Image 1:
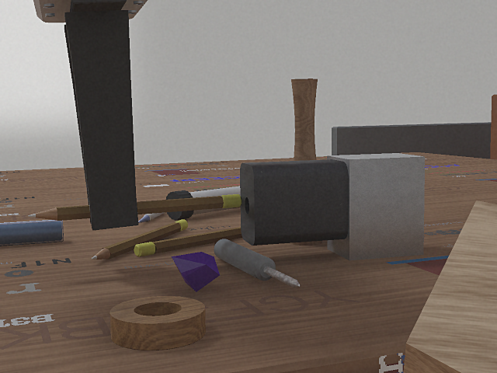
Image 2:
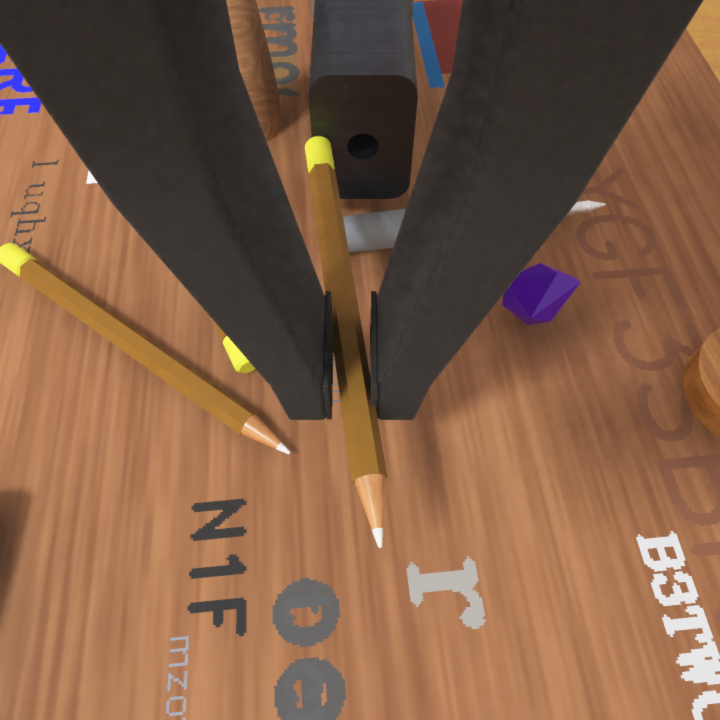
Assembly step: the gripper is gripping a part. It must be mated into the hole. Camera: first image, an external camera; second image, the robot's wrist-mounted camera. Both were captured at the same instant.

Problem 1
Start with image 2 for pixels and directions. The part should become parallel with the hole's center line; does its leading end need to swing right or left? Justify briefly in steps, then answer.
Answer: Leading end at [317, 144]
50 mm back along its center line: [338, 278]
If it were straight, that would be at [310, 280]
The difference has a component of 27.9 px right
At about 3.98 px/mm, that's 27.9 / 3.98 = 7.0 mm
Its back end leans asin(7.0 / 50) = 8° that way, so its leading end points left
Answer: right
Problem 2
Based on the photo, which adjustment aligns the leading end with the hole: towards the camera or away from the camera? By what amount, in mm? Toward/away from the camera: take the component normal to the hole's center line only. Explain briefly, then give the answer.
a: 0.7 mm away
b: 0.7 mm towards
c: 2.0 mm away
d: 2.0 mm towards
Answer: Image 2: leading end at [317, 144], hole at [362, 146]
Image 1: leading end at [240, 200], hole at [247, 205]
Let g be the gap along the axis, d the offset away from image 2's camera, and s the offset to the right in image 2
s ≈ -13.3 mm
In image 2 it looks -0.7 mm out along the axis: 0.65 g + 0.76 d + 0.04 s = -0.7
In image 1 it looks 3.8 mm out along the axis: 0.97 g + 0.05 d - 0.25 s = 3.8
Solving: g = 0.5 mm, d = -0.7 mm
Answer: a
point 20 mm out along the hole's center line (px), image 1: [212, 207]
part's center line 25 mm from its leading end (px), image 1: [199, 203]
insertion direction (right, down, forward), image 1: [0.96, -0.05, 0.26]
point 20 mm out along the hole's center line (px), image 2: [363, 195]
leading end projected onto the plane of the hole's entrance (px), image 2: [317, 143]
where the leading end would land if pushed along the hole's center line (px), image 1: [241, 200]
